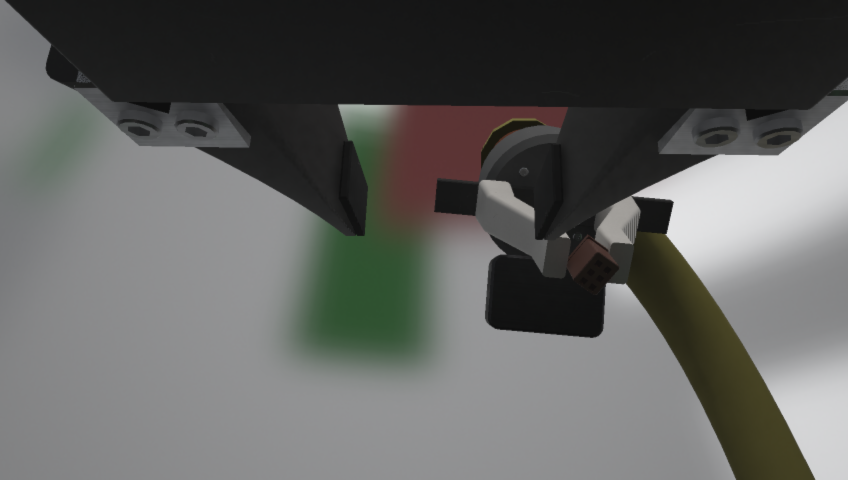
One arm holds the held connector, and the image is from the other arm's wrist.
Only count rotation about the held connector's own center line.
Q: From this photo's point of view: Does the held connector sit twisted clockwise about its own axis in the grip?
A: yes
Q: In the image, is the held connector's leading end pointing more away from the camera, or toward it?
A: toward
